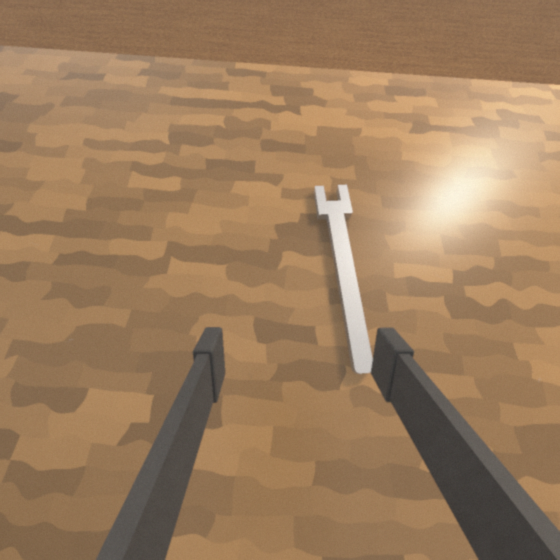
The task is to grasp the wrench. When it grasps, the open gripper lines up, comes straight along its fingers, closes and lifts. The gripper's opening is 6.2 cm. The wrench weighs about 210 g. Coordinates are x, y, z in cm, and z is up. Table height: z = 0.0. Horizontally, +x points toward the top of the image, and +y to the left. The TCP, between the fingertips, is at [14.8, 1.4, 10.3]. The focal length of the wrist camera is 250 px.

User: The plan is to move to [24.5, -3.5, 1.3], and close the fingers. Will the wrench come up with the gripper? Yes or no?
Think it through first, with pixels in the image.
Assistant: Open fingertips: [306, 250] and [375, 250]
Their height above the table: 1.3 cm
Way in: clear.
The fingers overlap it by 0.3 cm from their tips.
Width at the pads: 1.4 cm
Once gripped, the pads press on it about 5° from head-on.
Weight: about 210 g
Center of mass: [342, 259]
The pads can hold that.
Answer: Yes

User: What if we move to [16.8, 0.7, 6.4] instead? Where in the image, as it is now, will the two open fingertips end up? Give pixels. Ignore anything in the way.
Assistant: [252, 324] and [356, 324]

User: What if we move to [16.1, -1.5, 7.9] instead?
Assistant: [290, 330] and [407, 330]

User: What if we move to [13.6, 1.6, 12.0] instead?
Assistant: [206, 385] and [390, 385]

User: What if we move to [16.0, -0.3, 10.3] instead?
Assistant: [265, 324] and [407, 325]

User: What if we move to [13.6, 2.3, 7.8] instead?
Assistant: [214, 382] and [340, 382]

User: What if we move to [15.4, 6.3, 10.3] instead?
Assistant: [106, 337] and [255, 338]

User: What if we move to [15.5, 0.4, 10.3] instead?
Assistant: [248, 335] and [394, 335]

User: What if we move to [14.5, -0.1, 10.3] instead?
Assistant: [259, 359] and [409, 359]
